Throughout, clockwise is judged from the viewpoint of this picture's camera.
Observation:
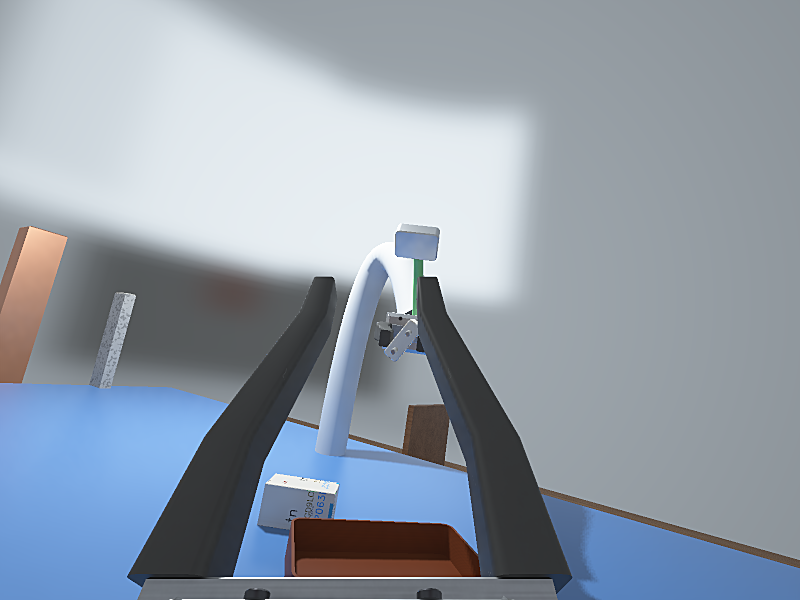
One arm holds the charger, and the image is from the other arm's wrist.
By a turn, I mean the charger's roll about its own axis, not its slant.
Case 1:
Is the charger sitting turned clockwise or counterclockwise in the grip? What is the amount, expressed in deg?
clockwise, 32°

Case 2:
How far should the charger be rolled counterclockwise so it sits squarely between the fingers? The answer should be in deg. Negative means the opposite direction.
+32
